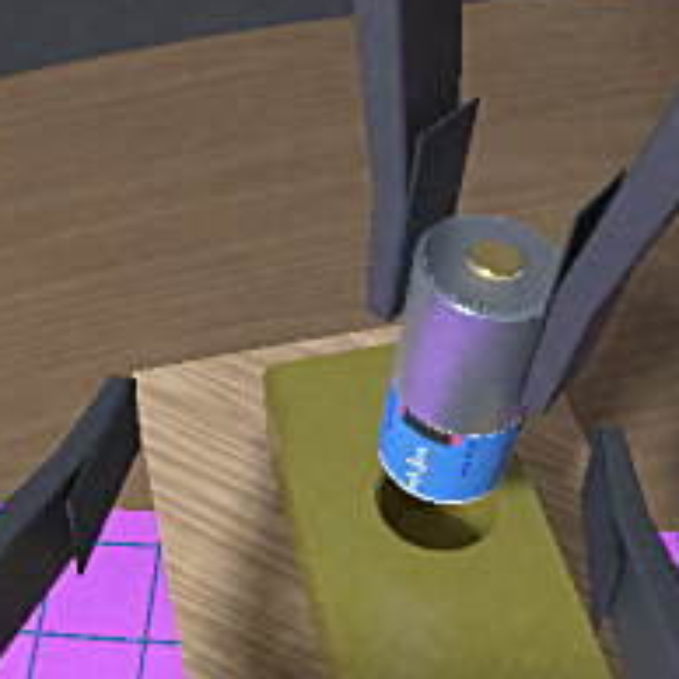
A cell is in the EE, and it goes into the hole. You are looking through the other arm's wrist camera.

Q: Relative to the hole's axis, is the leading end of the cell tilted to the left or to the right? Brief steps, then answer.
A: Leading end at (443, 451)
50 mm back along its center line: (494, 262)
If it were straight, that would be at (471, 264)
The difference has a component of 22.2 px to the right
At about 6.15 px/mm, that's 22.2 / 6.15 = 3.6 mm
Its top leans asin(3.6 / 50) = 4° that way, so its leading end points to the left
=> Left
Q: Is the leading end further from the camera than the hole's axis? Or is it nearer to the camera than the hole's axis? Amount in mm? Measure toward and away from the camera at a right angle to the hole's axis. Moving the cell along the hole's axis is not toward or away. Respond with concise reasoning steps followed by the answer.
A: Leading end at (443, 451), hole at (440, 495)
Gap along the axis ≈ 18.1 mm
Pushed straight in, it lands at (435, 502)
Its miss has a component of 8.0 px nearer to the camera
Scale that way ≈ 3.83 px/mm
Offset = 8.0 / 3.83 = 2.1 mm
=> Nearer, 2.1 mm
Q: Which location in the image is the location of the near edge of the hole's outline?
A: (432, 547)
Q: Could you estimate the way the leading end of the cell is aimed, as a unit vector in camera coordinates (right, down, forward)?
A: [-0.09, 0.61, 0.79]
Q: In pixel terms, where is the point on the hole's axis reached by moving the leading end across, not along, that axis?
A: (449, 443)
